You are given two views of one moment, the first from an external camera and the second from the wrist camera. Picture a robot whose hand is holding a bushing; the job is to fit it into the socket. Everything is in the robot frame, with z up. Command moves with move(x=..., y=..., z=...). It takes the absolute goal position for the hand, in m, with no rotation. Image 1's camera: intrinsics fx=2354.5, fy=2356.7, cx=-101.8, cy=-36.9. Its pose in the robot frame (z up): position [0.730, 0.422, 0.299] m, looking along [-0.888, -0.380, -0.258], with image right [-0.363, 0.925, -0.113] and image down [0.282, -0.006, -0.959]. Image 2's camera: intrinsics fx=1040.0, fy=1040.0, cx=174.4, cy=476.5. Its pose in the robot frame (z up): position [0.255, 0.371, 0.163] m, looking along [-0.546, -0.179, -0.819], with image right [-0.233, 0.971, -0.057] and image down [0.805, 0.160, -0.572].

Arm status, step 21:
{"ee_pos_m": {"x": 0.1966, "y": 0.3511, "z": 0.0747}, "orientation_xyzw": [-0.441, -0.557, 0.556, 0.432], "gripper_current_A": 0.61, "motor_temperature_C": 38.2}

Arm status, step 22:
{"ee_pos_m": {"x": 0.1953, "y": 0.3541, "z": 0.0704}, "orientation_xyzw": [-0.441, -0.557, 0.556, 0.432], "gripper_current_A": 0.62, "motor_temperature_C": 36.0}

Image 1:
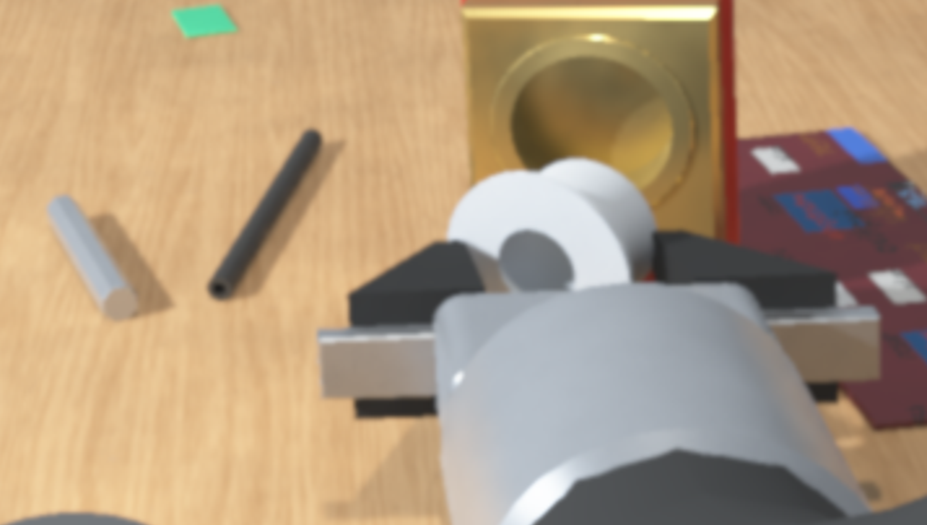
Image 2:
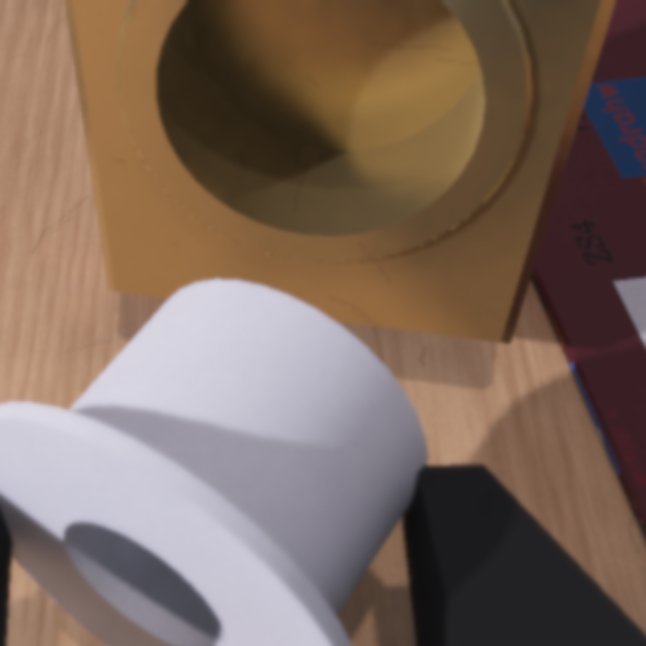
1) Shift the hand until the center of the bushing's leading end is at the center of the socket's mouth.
move(x=0.1587, y=0.3509, z=0.0818)
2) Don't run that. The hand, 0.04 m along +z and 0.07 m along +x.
move(x=0.2653, y=0.3541, z=0.1104)
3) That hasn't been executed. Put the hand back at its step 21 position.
move(x=0.1966, y=0.3511, z=0.0747)
